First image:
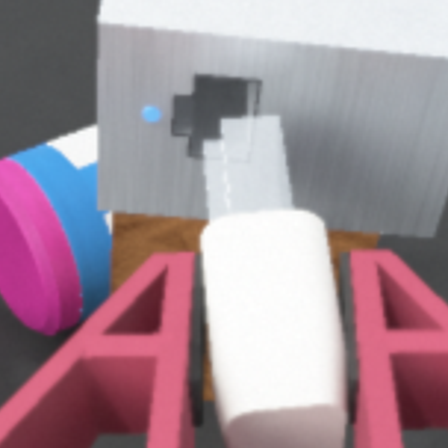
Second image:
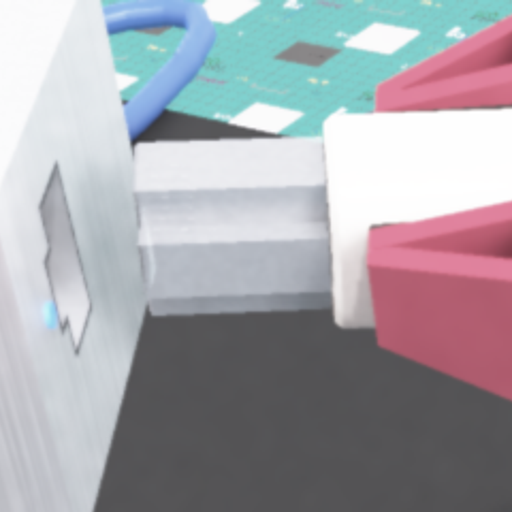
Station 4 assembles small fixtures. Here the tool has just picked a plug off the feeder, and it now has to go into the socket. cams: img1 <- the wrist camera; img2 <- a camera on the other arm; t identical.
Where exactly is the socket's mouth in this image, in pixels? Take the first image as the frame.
(223, 119)
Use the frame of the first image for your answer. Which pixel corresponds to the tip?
(250, 151)
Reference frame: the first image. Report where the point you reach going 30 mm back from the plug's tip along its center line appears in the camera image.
(278, 369)
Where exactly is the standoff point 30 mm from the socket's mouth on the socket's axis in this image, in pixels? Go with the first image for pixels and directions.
(216, 309)
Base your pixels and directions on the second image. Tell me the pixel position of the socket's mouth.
(66, 259)
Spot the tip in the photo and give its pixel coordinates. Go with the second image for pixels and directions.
(142, 230)
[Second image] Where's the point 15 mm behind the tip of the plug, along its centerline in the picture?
(329, 223)
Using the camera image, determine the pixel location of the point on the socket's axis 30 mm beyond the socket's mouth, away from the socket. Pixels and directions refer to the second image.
(443, 235)
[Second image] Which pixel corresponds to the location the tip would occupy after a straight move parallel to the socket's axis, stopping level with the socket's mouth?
(72, 235)
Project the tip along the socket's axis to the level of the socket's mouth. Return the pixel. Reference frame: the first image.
(251, 120)
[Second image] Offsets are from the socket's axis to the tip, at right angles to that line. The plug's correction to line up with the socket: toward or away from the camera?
Toward
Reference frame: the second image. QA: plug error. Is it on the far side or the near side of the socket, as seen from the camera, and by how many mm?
Far side, 3 mm
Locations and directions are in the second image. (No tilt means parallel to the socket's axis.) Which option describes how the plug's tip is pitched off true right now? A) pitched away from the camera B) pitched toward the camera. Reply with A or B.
B
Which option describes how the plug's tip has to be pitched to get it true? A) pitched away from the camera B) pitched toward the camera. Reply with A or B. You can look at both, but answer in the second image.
A
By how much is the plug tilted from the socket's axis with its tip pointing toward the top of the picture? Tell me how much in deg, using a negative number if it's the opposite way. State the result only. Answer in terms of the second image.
+1
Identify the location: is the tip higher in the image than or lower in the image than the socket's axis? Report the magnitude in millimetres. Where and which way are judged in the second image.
higher, 2 mm
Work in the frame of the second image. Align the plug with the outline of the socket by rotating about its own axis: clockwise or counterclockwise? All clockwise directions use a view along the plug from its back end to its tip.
clockwise
